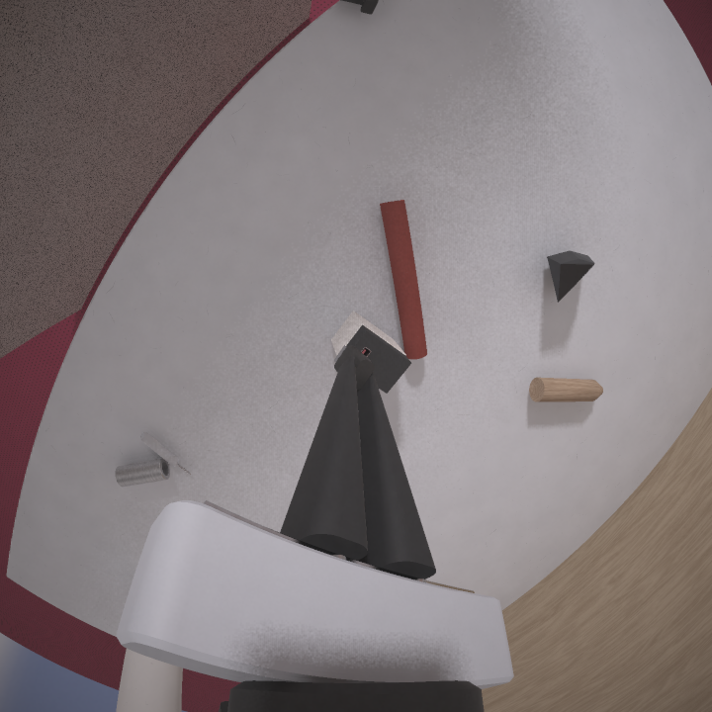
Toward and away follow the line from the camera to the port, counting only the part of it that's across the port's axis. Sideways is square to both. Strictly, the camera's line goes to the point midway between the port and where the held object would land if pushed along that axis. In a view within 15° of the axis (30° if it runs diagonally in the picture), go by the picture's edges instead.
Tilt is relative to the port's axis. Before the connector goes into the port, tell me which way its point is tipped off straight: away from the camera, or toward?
Away
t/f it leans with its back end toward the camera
true
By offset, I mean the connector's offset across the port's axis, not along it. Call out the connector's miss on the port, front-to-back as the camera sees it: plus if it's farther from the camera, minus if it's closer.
-8.9 mm
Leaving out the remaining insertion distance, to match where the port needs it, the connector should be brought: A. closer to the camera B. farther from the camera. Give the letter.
B
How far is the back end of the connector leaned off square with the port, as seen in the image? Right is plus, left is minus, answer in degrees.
8°
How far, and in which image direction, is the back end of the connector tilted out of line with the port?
8° to the right
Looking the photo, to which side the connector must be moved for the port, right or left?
Right
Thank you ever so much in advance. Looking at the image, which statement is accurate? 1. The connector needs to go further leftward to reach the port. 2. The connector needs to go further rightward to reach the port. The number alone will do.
2
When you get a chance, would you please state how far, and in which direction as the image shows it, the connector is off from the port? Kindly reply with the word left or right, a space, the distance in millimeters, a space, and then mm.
left 11.3 mm
